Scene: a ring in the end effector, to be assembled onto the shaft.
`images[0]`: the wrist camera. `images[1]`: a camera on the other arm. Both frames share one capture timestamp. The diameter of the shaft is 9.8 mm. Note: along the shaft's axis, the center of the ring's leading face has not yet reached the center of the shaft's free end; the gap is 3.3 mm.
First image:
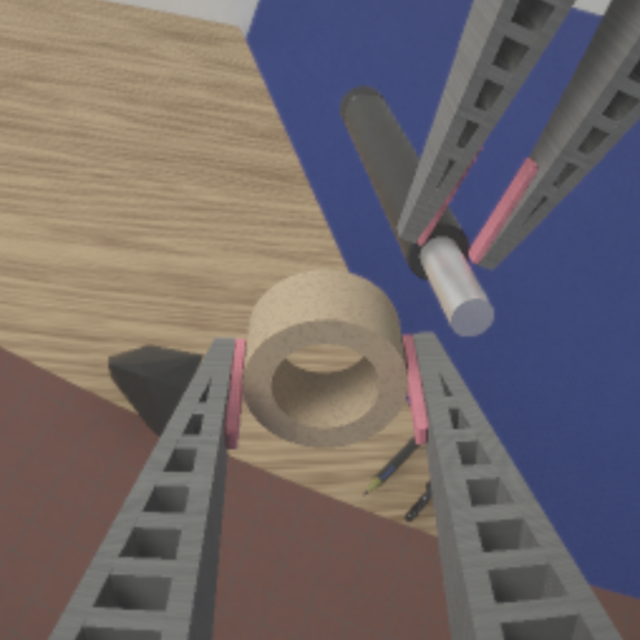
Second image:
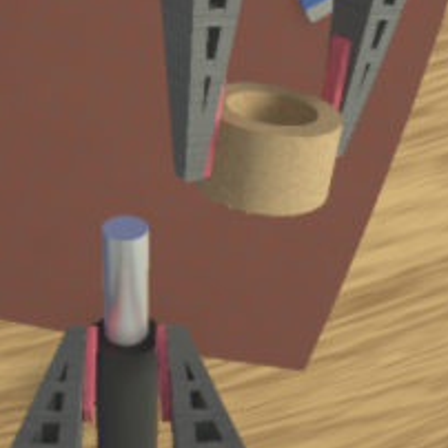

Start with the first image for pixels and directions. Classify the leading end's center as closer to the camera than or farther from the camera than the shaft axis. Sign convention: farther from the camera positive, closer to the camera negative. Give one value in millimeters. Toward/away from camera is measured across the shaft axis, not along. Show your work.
The first image: leading end at [324, 333], shaft at [472, 318]
The second image: leading end at [259, 182], shaft at [125, 228]
Let g be the gap along the axis, d the offset away from the first image's camera, and s the offset to the right in the first image
s ≈ -30.3 mm
In the first image it looks -10.9 mm out along the axis: 0.6 g + 0.79 d + 0.1 s = -10.9
In the second image it looks 30.2 mm across the axis (right is positive): -0.7 d - 0.71 s = 30.2
Solving: g = 3.2 mm, d = -12.4 mm
=> -12.4
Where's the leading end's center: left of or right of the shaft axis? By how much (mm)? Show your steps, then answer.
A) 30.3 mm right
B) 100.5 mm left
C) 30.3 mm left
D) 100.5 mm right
Leading end at [324, 333], shaft at [472, 318]
Gap along the axis ≈ 3.3 mm
Pushed straight on, it lands at [322, 325]
Its miss has a component of 143.2 px left
Scale that way ≈ 4.73 px/mm
Offset = 143.2 / 4.73 = 30.3 mm
=> C
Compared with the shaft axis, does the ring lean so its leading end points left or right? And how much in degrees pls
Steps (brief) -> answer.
Leading end at [324, 333]
10 mm back along its center line: [324, 362]
If it were straight, that would be at [331, 361]
The difference has a component of 5.9 px left
At about 5.08 px/mm, that's 5.9 / 5.08 = 1.2 mm
Its tail end leans asin(1.2 / 10) = 7° that way, so its leading end points right
=> 7° right
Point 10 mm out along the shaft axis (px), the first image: [485, 343]
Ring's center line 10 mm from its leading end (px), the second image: [266, 142]
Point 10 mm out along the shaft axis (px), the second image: [124, 187]
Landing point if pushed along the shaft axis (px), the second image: [258, 195]
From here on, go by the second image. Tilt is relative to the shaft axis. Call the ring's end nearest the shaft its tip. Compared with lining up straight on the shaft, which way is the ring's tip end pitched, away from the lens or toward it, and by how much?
Toward the lens, 4°
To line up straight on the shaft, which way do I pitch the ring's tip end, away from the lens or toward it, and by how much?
Away from the lens, 4°
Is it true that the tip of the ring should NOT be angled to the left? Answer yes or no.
yes
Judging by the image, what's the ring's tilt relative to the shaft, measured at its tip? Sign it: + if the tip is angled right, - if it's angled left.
-6°
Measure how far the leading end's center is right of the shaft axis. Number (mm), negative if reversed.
28.8
